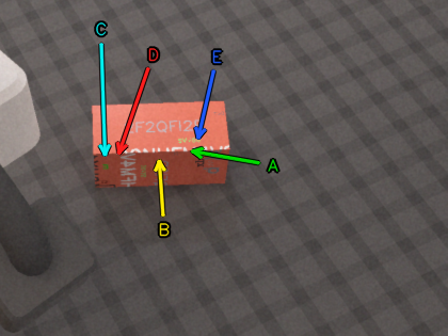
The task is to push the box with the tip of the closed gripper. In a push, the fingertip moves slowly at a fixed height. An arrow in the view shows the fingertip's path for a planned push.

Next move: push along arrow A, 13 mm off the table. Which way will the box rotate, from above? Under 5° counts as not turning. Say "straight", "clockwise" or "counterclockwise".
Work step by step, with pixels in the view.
The push goes from [258, 162] to [193, 151].
In the view, it goes mostly left.
The center of mass is at [159, 144].
The push's line passes through the center of mass.
Pushing left, through the center of mass, slides it with almost no turn.
Answer: straight
